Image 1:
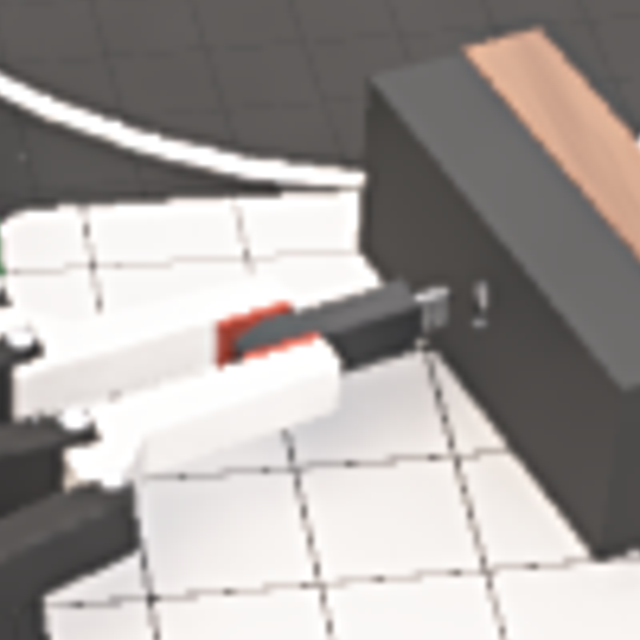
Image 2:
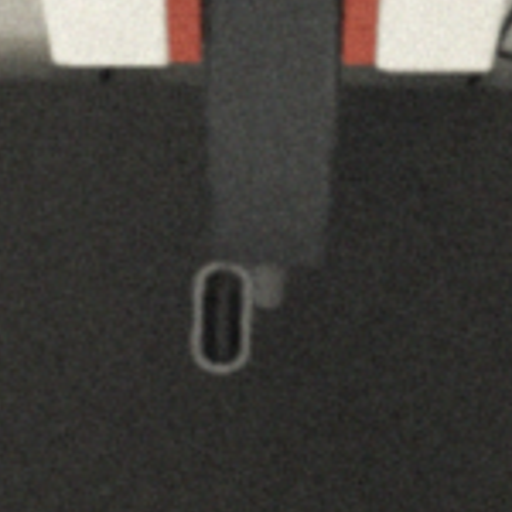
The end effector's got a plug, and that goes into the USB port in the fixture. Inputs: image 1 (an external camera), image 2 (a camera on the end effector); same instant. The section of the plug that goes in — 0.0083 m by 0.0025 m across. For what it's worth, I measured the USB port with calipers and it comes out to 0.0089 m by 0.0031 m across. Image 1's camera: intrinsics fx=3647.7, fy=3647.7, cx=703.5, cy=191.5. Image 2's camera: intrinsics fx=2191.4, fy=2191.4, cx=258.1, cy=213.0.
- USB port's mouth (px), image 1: [479, 303]
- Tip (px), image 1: [446, 305]
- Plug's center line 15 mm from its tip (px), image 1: [371, 326]
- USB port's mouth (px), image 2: [222, 316]
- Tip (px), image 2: [268, 262]
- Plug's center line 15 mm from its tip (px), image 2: [271, 127]
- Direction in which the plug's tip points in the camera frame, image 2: [-0.01, 0.62, 0.79]
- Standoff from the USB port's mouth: 4.8 mm
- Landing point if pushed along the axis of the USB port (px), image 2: [268, 301]
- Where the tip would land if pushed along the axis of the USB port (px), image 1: [469, 298]
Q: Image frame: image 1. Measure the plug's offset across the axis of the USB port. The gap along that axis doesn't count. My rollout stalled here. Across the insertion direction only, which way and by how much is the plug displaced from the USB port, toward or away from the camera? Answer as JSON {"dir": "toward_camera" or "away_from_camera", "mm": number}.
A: {"dir": "away_from_camera", "mm": 3.3}
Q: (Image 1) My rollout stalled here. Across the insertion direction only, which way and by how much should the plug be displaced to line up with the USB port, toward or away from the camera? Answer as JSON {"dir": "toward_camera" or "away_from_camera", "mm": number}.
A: {"dir": "toward_camera", "mm": 3.3}
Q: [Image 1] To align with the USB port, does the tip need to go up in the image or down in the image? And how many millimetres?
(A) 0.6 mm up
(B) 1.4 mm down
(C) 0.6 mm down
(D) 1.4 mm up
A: B
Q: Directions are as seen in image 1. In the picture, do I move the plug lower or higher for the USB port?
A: Move it lower in the picture.
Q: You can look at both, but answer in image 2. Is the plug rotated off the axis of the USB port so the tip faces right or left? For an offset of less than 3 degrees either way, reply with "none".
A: none
